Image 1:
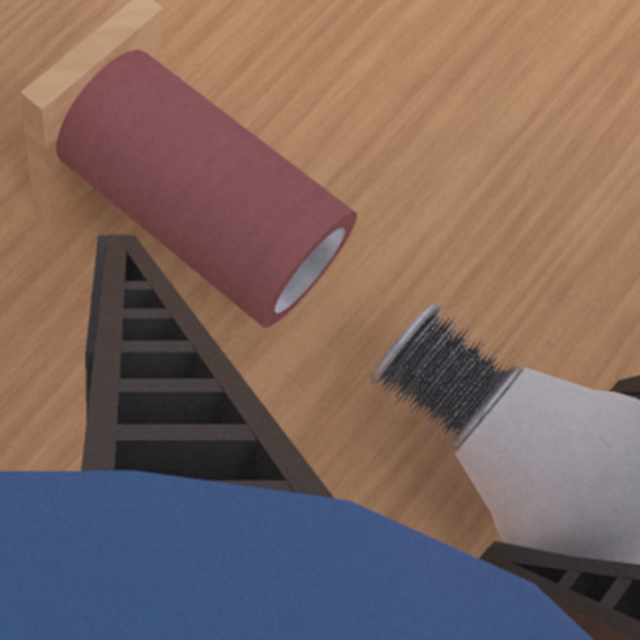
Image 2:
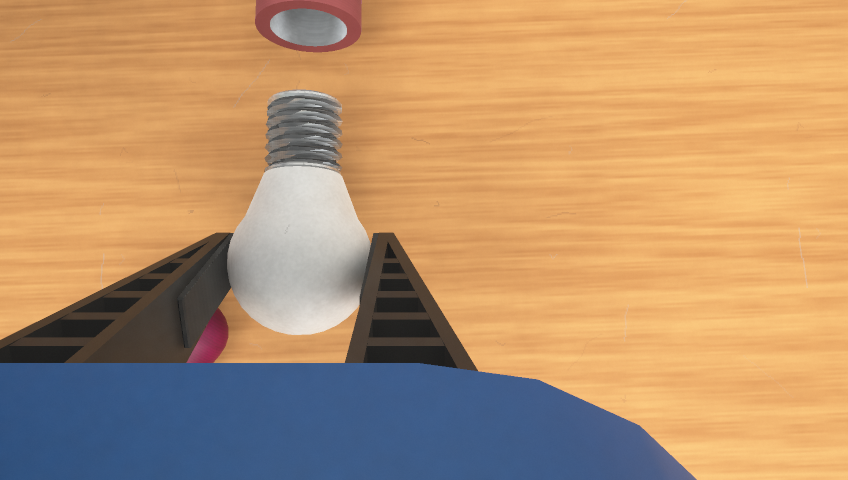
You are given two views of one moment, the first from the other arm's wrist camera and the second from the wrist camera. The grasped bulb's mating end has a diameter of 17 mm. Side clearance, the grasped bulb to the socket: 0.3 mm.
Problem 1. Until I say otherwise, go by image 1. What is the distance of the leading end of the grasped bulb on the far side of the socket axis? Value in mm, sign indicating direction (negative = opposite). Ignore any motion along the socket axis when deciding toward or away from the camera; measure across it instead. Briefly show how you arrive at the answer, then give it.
Image 1: leading end at (400, 340), socket at (310, 270)
Image 2: leading end at (305, 102), socket at (308, 28)
Let g be the gap along the axis, d the offset away from image 1's camera, and s the offset downward in image 1
s ≈ -0.3 mm
In image 1 it looks 17.9 mm out along the axis: 0.98 g + 0.18 d = 17.9
In image 2 it looks -0.3 mm across the axis (right is positive): 0.61 d - 0.79 s = -0.3
Solving: g = 18.4 mm, d = -0.9 mm
Answer: -0.9
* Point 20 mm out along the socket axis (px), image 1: (408, 348)
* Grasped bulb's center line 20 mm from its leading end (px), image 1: (506, 423)
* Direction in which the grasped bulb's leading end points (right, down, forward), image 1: [-0.74, -0.61, 0.29]
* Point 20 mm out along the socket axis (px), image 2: (306, 111)
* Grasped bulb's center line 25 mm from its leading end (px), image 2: (302, 212)
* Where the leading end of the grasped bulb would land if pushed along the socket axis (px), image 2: (307, 26)
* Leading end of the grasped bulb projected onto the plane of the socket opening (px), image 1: (310, 268)

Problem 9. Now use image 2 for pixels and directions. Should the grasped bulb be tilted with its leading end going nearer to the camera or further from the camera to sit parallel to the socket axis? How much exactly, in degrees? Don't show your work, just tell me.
Further, 1 deg

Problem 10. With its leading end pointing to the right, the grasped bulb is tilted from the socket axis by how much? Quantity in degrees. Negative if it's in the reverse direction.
-1

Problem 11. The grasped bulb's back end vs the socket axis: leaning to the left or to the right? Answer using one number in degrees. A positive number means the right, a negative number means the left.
+1
